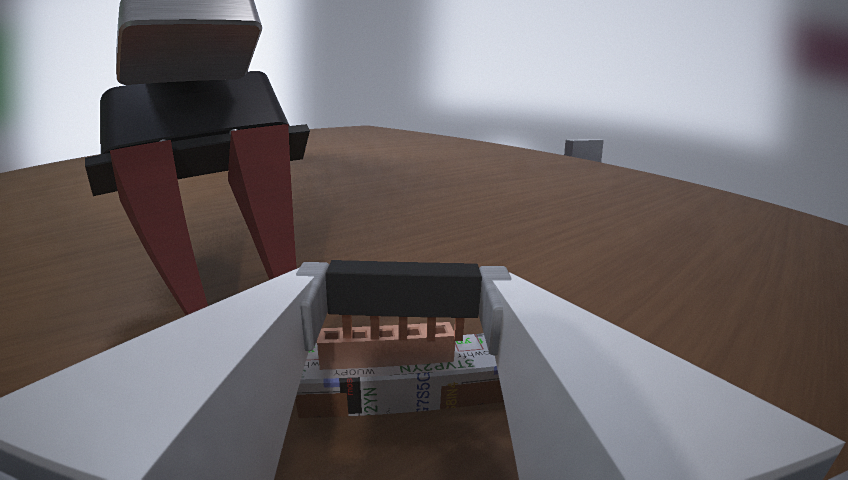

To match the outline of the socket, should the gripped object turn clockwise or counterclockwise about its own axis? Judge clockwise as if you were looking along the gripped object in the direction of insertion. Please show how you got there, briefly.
Across its leading end, its midline runs from [343, 335] to [462, 338]
Matched to the socket, that would run from [343, 340] to [460, 334]
So it's rolled about 9° clockwise
Final answer: Counterclockwise
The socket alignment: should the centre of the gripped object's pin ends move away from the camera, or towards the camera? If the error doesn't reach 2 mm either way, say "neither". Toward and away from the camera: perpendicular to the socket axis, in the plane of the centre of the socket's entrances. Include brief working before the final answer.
Leading end at [402, 338], socket at [385, 332]
Gap along the axis ≈ 0.2 mm
Pushed straight in, it lands at [402, 338]
Its miss has a component of 5.6 px towards the camera
Scale that way ≈ 1.78 px/mm
Offset = 5.6 / 1.78 = 3.1 mm
Final answer: Away
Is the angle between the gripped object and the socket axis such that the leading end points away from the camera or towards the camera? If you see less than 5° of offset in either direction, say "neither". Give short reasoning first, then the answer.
If it were straight, the gripped object would be seen about 58° from end-on
It's seen about 58° from end-on
Its tail end leans 58 - 58 = 0°
Final answer: neither
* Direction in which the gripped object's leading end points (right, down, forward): [-0.03, 0.94, 0.33]
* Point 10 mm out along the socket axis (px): [385, 302]
